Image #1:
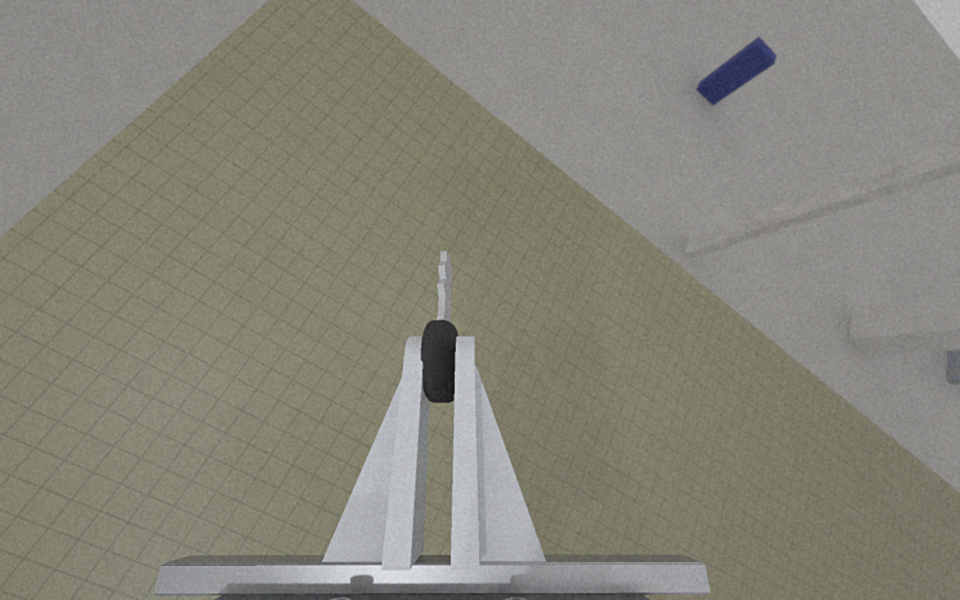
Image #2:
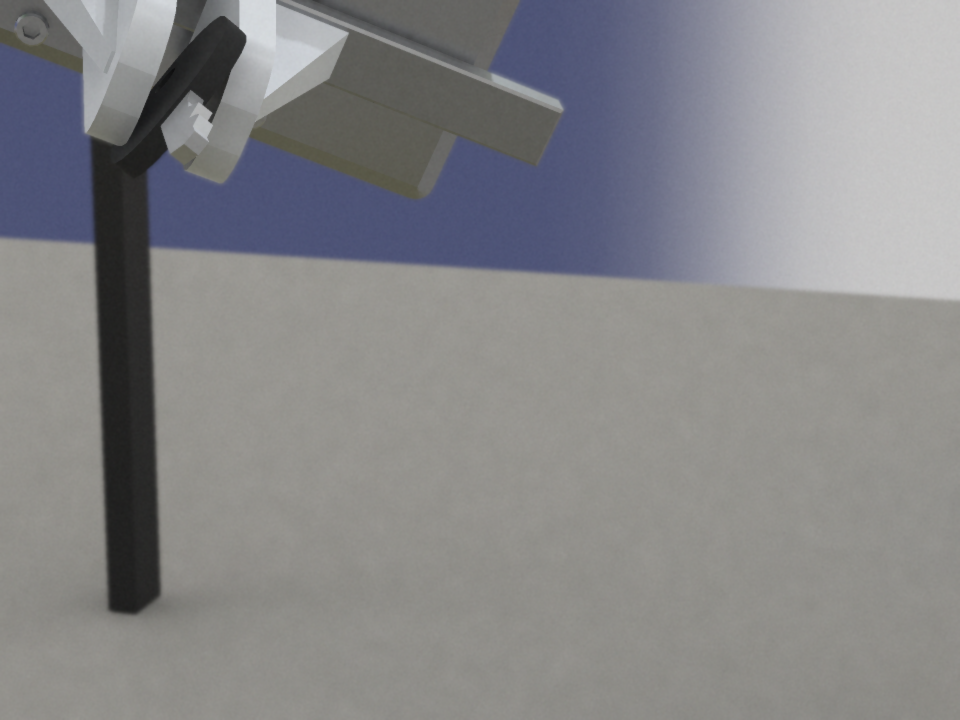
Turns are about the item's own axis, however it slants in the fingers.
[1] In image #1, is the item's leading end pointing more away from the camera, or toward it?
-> away

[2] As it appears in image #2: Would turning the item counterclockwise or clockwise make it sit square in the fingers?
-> counterclockwise

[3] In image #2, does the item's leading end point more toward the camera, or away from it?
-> toward

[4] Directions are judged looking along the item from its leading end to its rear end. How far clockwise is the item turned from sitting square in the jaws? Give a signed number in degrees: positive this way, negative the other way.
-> 18
